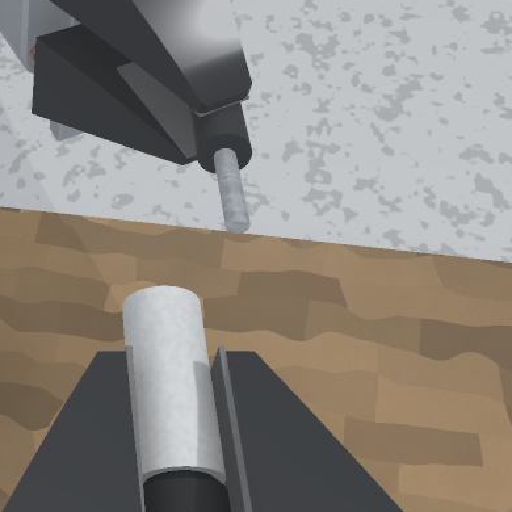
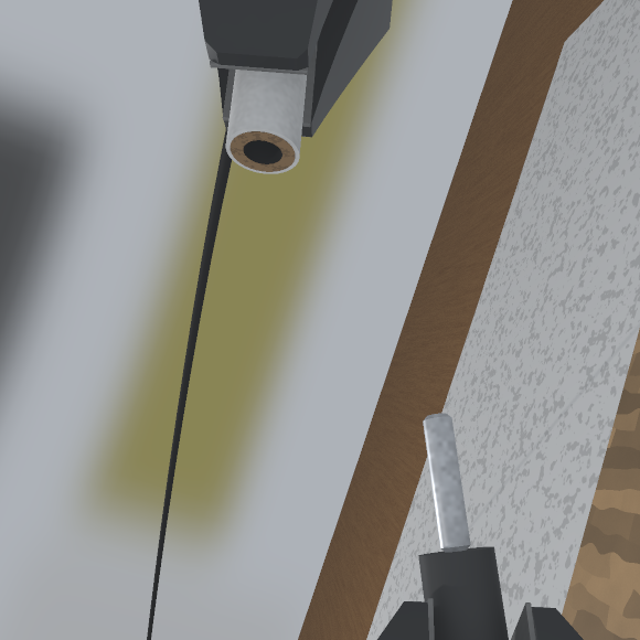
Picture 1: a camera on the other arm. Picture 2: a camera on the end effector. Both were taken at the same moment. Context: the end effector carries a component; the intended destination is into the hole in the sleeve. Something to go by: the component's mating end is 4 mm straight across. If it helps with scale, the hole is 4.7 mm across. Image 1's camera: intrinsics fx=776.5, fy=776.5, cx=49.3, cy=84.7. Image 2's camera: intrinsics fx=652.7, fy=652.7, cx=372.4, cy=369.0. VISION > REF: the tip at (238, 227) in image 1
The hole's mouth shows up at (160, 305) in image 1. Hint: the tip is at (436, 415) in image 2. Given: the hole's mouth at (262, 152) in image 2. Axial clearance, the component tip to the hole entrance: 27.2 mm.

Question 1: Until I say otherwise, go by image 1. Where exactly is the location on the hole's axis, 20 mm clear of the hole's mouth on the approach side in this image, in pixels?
(145, 169)

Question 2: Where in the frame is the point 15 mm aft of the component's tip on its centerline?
(226, 165)

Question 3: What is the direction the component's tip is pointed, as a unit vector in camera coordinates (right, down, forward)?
[-0.05, 0.59, -0.81]

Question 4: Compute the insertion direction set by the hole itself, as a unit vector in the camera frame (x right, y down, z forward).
[0.00, 0.71, -0.70]

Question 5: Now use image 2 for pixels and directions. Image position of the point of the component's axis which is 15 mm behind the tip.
(452, 527)

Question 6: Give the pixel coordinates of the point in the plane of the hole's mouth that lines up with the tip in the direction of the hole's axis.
(439, 238)

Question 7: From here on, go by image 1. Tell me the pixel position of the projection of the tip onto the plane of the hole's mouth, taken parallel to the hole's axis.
(272, 394)

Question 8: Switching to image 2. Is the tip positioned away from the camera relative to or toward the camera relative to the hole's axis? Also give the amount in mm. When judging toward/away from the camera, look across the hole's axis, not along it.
18 mm away

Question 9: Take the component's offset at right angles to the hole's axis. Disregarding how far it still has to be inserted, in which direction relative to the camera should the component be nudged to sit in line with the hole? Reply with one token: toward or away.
toward

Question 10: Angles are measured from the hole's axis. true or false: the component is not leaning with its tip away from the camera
true

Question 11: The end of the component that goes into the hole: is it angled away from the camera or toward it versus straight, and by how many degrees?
Toward the camera, 3°

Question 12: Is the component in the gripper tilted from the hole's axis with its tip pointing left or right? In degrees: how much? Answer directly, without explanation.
9° left

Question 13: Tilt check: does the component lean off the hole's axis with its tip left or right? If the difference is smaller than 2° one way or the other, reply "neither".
left
